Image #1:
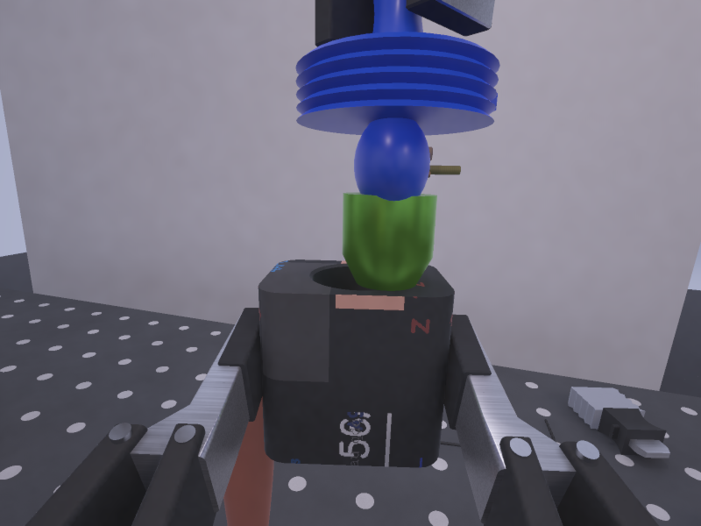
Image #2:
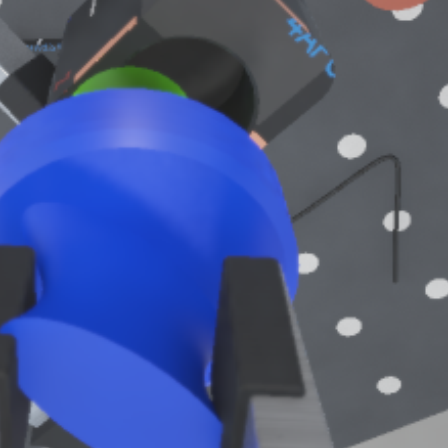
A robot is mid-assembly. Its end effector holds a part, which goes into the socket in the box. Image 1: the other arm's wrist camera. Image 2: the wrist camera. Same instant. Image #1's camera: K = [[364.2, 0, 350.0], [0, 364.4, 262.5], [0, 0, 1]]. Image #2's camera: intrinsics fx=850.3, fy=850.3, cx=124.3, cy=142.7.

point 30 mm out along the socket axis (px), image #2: (187, 172)
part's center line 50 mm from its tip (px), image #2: (127, 231)
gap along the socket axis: 0.0 cm
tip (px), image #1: (385, 282)
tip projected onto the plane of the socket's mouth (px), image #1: (385, 283)

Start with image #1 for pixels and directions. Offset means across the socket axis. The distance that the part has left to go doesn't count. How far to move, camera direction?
8 mm away from the camera.

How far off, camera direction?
8 mm too close to the camera.
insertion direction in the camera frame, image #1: [-0.02, 0.97, 0.24]
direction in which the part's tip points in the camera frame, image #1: [-0.02, 0.98, 0.22]
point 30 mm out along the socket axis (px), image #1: (362, 189)
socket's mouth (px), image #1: (359, 275)
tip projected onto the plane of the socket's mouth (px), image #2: (129, 106)
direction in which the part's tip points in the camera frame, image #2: [0.01, -0.49, 0.87]
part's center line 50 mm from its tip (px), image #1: (392, 123)

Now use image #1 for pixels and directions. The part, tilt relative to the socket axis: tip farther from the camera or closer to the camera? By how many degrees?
closer, 1 degree
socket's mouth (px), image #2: (182, 106)
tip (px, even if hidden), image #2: (129, 107)

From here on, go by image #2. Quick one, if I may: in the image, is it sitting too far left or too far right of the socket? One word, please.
left

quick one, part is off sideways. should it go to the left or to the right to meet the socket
to the right
